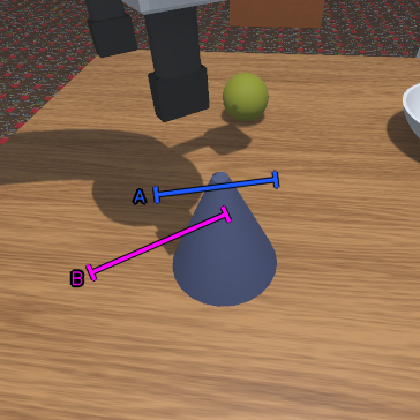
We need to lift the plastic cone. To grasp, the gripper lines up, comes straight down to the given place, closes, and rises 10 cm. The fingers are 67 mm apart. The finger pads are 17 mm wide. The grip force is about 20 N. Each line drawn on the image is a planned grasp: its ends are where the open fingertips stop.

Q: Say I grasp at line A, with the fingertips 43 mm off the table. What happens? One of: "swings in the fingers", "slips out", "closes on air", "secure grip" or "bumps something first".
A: slips out
